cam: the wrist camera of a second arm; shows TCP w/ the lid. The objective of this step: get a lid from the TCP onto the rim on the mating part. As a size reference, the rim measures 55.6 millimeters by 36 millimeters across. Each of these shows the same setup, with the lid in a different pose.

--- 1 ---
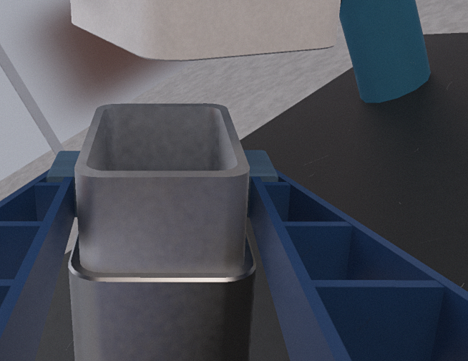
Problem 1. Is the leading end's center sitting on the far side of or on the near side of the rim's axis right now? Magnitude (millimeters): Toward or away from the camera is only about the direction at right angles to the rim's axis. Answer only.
3 mm to the near side
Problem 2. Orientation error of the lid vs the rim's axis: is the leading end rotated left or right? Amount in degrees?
0°
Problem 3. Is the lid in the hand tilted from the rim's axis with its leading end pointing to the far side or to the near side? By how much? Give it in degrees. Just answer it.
0°
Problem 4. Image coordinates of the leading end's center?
[187, 32]
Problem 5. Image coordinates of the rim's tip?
[161, 133]
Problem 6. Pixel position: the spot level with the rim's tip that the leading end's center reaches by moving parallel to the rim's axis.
[186, 138]
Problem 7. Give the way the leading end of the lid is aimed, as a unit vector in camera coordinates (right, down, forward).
[0.01, 0.93, 0.38]

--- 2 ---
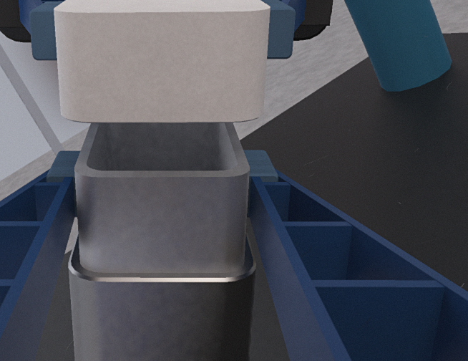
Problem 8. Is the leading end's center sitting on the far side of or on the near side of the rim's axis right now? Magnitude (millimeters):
0 mm
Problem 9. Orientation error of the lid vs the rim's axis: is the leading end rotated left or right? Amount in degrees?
0°
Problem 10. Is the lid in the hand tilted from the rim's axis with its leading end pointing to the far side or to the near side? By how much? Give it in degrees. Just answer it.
0°
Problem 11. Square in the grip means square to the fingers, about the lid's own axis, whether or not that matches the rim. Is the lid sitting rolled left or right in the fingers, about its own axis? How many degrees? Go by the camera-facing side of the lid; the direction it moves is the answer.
0°
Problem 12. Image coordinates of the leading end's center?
[161, 86]
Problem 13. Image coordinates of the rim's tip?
[161, 133]
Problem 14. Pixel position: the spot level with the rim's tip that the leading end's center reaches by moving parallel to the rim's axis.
[161, 133]
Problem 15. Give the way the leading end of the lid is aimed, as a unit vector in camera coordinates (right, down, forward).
[0.01, 0.93, 0.38]

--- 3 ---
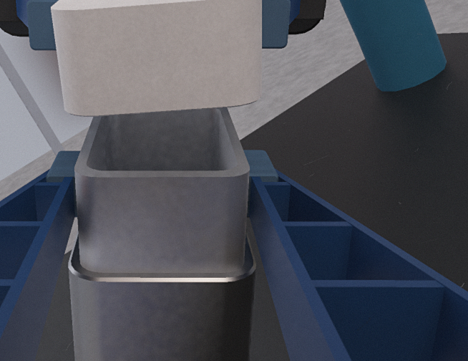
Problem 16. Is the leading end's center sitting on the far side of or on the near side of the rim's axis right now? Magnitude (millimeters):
4 mm to the far side
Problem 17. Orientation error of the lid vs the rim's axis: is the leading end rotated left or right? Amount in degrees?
4° right
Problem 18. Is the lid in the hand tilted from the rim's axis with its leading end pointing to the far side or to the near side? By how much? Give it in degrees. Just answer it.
1° to the far side
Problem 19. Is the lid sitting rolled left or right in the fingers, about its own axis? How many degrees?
0°
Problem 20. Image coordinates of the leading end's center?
[161, 75]
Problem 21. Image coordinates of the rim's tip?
[161, 133]
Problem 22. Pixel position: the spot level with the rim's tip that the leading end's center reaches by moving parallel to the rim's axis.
[161, 129]
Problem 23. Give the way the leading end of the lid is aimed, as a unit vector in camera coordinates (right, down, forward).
[0.08, 0.91, 0.40]

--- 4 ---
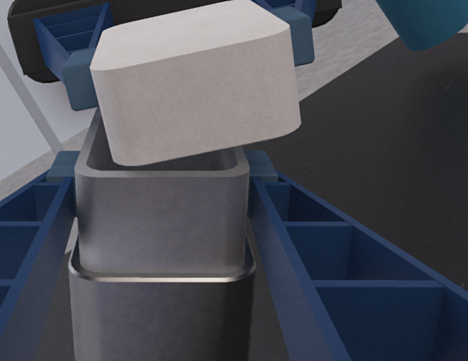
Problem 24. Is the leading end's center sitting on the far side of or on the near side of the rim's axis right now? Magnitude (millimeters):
5 mm to the far side
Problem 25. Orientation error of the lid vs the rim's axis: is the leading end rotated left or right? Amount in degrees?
11° right
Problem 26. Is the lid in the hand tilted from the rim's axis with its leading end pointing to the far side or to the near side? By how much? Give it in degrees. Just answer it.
1° to the far side
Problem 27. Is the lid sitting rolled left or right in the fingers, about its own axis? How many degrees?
1° right
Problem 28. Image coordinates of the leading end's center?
[196, 110]
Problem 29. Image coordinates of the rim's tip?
[161, 133]
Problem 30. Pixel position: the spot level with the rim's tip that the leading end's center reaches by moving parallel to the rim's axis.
[195, 127]
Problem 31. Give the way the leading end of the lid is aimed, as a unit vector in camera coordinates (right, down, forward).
[0.21, 0.90, 0.38]
